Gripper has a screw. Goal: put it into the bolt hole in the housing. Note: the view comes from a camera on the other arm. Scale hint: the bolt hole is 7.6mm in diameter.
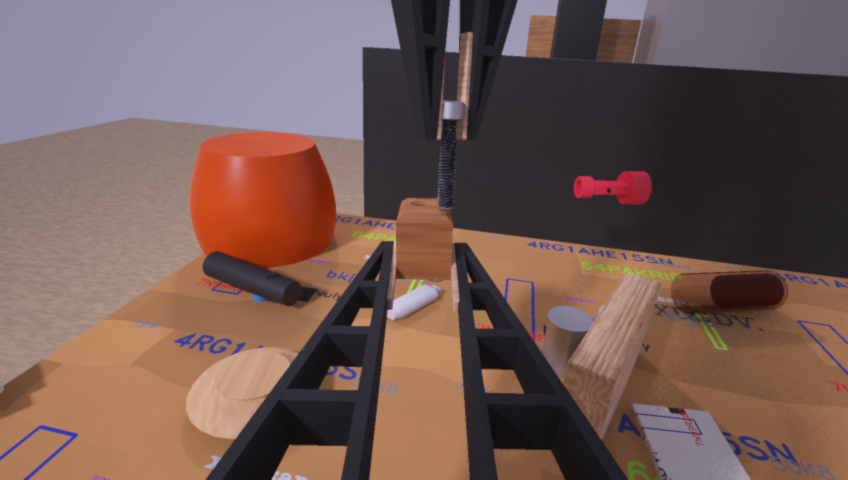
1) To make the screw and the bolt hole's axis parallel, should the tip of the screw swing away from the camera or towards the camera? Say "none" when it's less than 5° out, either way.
none

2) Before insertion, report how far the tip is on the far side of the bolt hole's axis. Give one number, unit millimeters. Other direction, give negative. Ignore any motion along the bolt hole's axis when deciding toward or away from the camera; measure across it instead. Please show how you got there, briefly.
Tip at (445, 207), bolt hole at (423, 203)
Gap along the axis ≈ 0.7 mm
Pushed straight in, it lands at (445, 209)
Its miss has a component of 5.8 px towards the camera
Scale that way ≈ 0.61 px/mm
Offset = 5.8 / 0.61 = 9.5 mm
So: -9.5

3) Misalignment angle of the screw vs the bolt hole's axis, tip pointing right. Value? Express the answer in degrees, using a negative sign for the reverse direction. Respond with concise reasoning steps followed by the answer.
Tip at (445, 207)
30 mm back along its center line: (450, 118)
If it were straight, that would be at (448, 118)
The difference has a component of 2.1 px right
At about 3.05 px/mm, that's 2.1 / 3.05 = 0.7 mm
Its rear end leans asin(0.7 / 30) = 1° that way, so its tip points left
So: -1
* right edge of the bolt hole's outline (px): (434, 203)
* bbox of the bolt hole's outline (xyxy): [413, 201, 433, 205]
